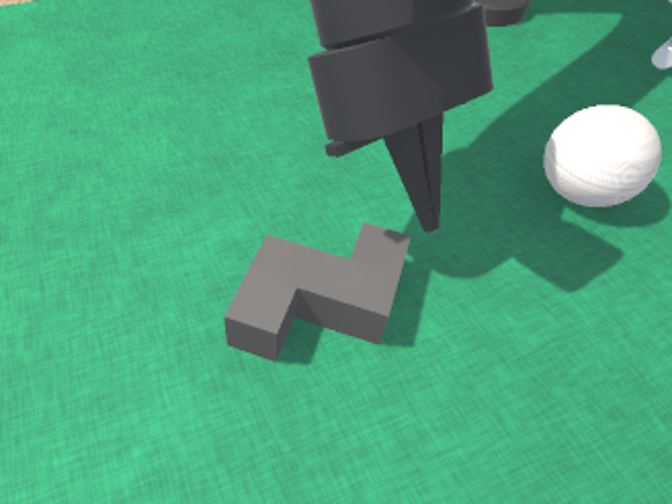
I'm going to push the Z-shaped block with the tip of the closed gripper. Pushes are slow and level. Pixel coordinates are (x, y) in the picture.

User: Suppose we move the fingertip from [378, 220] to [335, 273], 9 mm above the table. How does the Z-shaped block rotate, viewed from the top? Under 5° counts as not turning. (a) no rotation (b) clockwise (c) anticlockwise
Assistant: a
